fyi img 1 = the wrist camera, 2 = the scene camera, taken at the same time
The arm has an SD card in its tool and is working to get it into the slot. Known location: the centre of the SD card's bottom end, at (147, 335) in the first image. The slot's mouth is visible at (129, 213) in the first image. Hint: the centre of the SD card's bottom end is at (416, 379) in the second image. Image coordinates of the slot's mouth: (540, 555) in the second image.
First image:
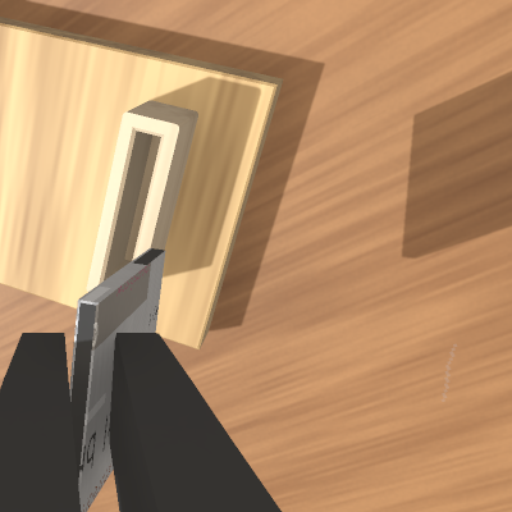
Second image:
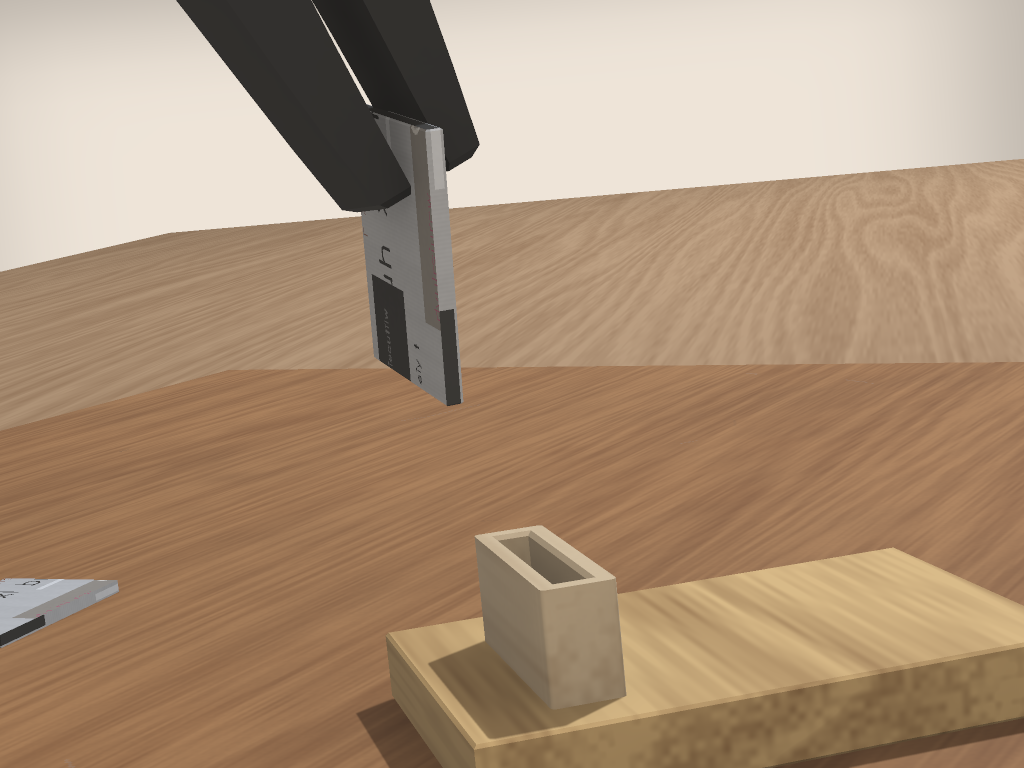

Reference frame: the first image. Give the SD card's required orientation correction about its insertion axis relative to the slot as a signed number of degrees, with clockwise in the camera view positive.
8.6°
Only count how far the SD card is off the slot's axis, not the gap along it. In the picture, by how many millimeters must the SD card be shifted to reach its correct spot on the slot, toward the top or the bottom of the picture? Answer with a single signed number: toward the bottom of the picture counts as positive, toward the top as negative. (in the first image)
-10.2 mm
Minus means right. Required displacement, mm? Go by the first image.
9.5 mm
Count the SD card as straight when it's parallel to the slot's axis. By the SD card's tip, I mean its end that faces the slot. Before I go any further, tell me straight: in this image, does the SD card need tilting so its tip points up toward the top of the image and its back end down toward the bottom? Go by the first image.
Yes
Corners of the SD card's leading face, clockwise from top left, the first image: (150, 247), (166, 250), (145, 417), (130, 414)
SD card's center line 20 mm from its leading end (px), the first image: (108, 381)
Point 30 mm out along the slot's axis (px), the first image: (62, 275)
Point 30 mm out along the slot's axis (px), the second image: (516, 307)
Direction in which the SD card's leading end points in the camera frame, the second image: [0.06, 0.95, 0.30]
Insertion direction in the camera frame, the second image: [0.10, 0.98, 0.15]
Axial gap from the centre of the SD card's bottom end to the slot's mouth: 21.8 mm
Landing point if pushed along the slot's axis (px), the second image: (435, 555)
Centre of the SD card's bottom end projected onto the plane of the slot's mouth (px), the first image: (183, 281)
